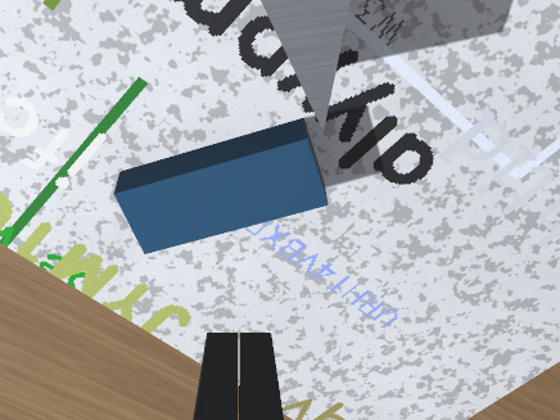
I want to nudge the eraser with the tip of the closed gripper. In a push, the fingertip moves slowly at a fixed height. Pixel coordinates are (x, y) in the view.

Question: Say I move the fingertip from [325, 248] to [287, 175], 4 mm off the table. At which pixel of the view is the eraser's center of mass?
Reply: [221, 188]

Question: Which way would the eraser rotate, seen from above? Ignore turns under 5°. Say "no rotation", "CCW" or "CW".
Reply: CCW
